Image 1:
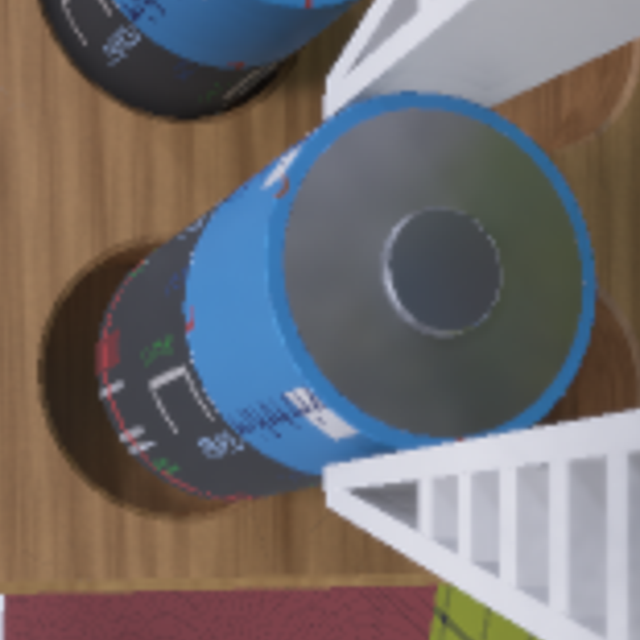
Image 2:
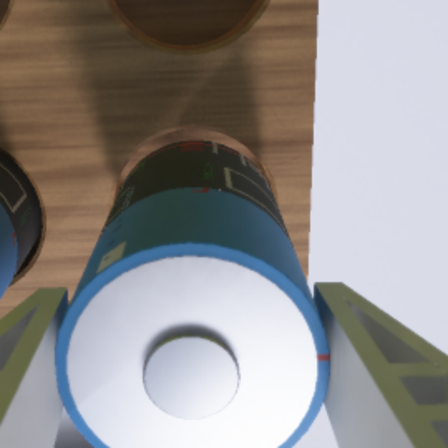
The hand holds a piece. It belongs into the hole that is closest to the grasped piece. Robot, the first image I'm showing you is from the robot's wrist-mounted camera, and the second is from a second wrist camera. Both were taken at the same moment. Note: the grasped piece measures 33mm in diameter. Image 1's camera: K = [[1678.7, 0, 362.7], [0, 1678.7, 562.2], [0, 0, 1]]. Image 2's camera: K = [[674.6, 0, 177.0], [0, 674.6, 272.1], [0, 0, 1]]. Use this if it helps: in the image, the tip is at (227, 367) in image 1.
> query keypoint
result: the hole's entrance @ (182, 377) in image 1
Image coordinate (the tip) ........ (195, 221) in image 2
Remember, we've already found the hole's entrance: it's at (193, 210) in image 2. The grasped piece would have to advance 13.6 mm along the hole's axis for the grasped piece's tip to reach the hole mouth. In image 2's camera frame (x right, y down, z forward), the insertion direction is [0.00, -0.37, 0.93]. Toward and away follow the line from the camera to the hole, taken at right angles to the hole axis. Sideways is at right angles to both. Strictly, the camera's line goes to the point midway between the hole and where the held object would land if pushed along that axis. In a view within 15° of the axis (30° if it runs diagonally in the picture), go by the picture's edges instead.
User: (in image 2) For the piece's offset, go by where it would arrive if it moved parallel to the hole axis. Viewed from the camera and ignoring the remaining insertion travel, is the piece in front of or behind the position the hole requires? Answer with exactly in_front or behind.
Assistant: in_front

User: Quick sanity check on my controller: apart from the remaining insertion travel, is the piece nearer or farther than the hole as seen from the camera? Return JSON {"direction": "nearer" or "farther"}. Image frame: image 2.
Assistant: {"direction": "nearer"}

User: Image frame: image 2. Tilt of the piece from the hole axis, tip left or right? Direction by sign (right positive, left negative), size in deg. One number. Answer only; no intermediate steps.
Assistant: 2

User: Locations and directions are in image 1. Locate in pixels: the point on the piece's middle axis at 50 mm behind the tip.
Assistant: (389, 294)

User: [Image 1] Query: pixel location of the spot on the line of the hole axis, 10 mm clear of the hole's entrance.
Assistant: (205, 369)

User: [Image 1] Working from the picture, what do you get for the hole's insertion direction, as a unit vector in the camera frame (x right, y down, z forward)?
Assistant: [-0.39, 0.00, 0.92]

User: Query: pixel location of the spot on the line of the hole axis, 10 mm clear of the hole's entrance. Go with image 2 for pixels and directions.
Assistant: (194, 223)

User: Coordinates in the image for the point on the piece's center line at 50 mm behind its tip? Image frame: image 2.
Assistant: (192, 331)

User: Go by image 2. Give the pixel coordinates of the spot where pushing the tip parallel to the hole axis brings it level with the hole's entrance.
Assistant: (193, 202)

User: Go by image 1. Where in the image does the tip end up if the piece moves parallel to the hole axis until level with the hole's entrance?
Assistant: (195, 379)

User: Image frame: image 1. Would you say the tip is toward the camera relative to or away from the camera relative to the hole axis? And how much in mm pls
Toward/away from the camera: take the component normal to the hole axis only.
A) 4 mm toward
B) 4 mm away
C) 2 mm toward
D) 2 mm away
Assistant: D

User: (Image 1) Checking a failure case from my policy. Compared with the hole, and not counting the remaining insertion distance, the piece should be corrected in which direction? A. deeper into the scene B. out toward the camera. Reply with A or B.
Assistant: B
